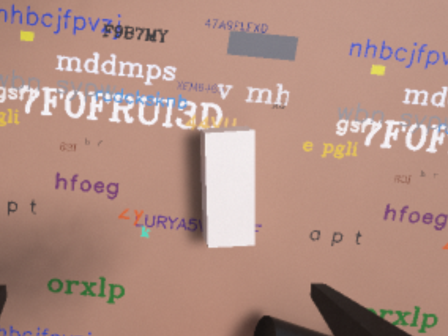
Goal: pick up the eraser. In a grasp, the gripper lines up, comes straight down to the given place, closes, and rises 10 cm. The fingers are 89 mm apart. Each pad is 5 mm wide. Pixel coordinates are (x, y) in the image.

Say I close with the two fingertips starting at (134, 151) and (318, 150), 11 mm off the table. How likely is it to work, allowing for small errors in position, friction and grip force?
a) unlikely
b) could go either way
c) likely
b
